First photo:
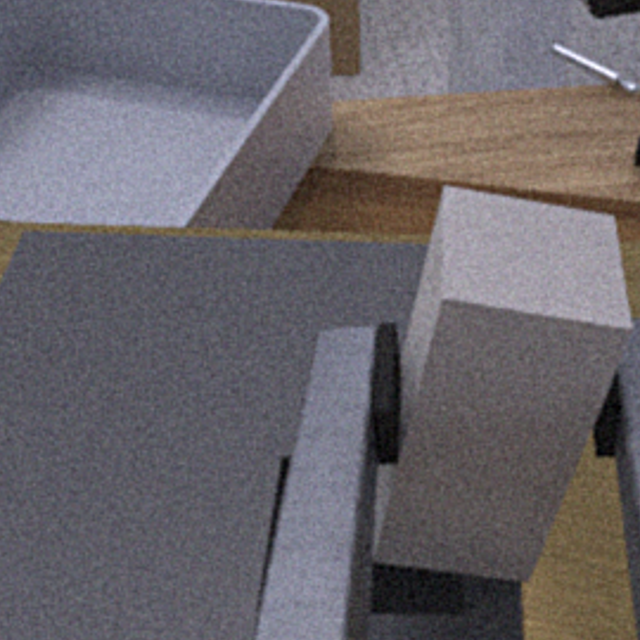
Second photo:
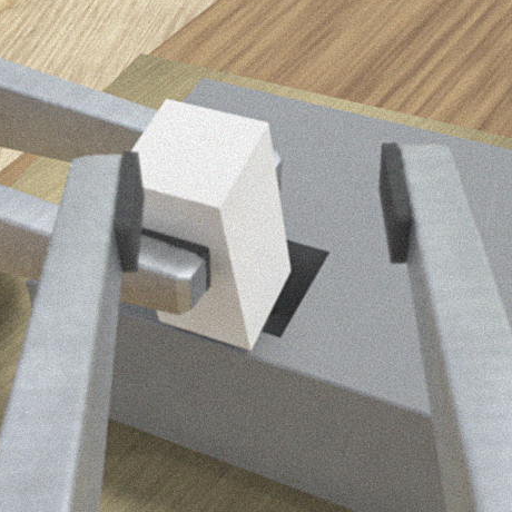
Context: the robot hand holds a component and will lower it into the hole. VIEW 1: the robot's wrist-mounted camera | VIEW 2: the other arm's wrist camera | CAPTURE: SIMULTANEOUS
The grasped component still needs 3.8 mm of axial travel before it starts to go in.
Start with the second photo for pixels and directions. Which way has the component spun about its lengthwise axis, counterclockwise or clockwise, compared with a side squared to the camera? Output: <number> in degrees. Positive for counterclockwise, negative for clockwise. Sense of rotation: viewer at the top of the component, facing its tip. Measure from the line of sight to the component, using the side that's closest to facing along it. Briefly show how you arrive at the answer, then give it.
Across its tip, its midline runs from (182, 282) to (271, 309)
Square to the camera, that would run from (177, 307) to (274, 284)
So it's rolled about 36° clockwise
Answer: -36

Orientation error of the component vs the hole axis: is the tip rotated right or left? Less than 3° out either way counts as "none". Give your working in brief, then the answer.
Tip at (225, 295)
30 mm back along its center line: (200, 189)
If it were straight, that would be at (216, 168)
The difference has a component of 16.3 px left
At about 6.15 px/mm, that's 16.3 / 6.15 = 2.7 mm
Its top leans asin(2.7 / 30) = 5° that way, so its tip points right
Answer: right

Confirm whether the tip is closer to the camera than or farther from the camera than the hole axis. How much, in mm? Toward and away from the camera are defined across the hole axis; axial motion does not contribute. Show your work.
The second photo: tip at (225, 295), hole at (248, 275)
The first photo: tip at (451, 511), hole at (370, 531)
Let g be the gap along the axis, d the offset away from the second photo's camera, and s the offset to the right in the second photo
s ≈ -4.4 mm
In the second photo it looks -3.5 mm out along the axis: 0.71 g + 0.71 d + 0.01 s = -3.5
In the first photo it looks 2.0 mm out along the axis: 0.64 g - 0.31 d + 0.7 s = 2.0
Solving: g = 3.8 mm, d = -8.6 mm
Answer: closer, 8.6 mm

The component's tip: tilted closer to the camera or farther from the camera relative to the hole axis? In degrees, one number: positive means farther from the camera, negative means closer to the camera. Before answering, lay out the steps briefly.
If it were straight, the component would be seen about 44° from end-on
It's seen about 36° from end-on
Its top leans 44 - 36 = 8° closer to the camera, so its tip points farther from the camera
Answer: +8
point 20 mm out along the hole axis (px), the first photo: (368, 412)
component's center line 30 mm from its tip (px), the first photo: (511, 324)
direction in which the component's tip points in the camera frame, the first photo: [-0.22, 0.73, 0.65]
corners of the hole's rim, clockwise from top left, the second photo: (219, 220), (330, 251), (280, 338), (162, 299)
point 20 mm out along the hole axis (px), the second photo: (243, 196)
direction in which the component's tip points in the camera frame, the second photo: [0.12, 0.66, 0.74]
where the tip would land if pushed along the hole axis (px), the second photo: (227, 310)
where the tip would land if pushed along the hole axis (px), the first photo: (450, 531)
